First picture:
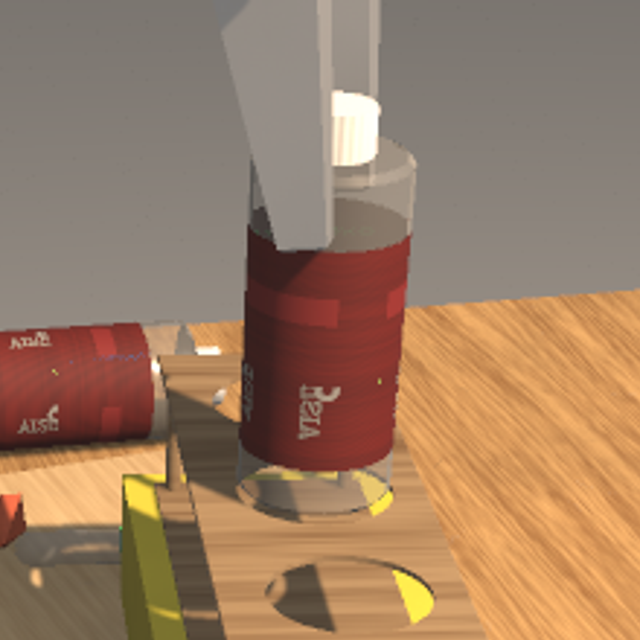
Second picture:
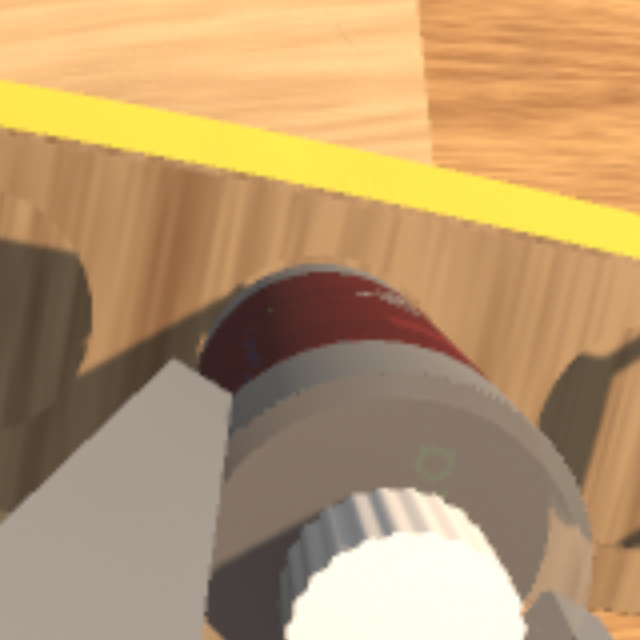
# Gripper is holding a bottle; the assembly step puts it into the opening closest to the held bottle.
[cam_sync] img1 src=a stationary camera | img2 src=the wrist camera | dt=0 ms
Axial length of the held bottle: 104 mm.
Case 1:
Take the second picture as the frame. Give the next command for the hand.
It's lined up and straight, so slide it straight in.
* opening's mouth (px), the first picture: (314, 490)
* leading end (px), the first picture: (313, 486)
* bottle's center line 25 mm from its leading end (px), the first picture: (318, 400)
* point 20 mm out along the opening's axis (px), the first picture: (319, 422)
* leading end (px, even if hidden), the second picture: (318, 383)
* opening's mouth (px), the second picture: (319, 379)
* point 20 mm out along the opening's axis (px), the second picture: (329, 406)
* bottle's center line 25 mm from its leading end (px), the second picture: (330, 419)
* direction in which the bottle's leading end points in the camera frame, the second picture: [-0.08, -0.19, 0.98]
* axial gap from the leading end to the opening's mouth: 1.0 mm
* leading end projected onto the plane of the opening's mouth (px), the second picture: (317, 382)
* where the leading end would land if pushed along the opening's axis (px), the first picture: (312, 489)
